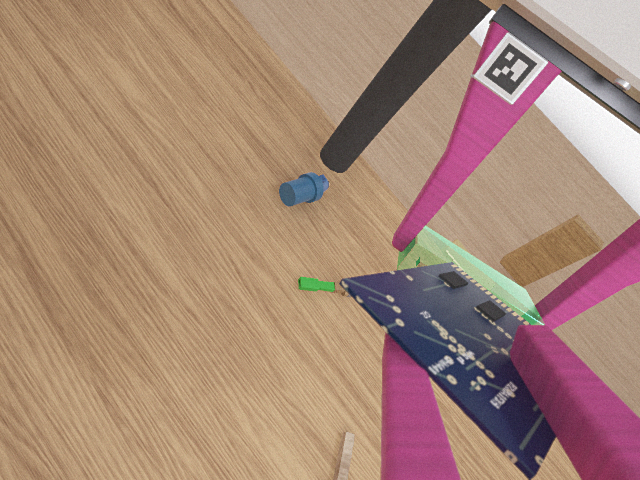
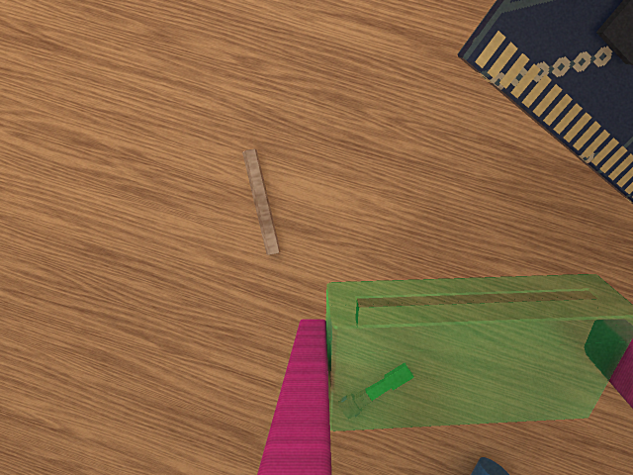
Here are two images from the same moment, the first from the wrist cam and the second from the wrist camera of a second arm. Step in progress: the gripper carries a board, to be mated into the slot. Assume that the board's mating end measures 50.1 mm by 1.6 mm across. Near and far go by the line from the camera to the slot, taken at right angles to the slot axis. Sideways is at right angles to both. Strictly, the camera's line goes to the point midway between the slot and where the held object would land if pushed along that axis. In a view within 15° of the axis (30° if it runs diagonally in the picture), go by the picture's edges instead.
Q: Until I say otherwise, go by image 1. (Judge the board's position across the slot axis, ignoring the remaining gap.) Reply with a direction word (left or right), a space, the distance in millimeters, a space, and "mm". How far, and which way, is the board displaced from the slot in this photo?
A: right 12.2 mm
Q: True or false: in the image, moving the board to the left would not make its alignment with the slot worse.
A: True
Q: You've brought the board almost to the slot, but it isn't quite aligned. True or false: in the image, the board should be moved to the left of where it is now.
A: True
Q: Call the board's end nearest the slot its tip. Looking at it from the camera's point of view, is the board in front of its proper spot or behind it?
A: front
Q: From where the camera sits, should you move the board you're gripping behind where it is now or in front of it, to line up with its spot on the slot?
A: Behind
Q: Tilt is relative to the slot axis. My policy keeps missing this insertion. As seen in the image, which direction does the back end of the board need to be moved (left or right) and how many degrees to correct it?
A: Right, 20 degrees
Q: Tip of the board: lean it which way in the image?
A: Left
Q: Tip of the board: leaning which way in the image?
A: Right
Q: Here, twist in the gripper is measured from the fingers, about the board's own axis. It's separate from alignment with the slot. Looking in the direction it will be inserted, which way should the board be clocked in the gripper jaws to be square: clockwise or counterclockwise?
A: Counterclockwise
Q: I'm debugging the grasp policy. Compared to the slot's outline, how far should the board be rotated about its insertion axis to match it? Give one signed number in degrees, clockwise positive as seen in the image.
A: 4°
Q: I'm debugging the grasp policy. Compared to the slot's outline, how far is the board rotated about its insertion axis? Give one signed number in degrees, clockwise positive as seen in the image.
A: -4°
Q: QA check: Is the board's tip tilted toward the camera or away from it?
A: The tip is tilted 27° away from the camera.
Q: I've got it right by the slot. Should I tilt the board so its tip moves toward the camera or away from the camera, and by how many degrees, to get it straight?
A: Tip toward the camera, 27°
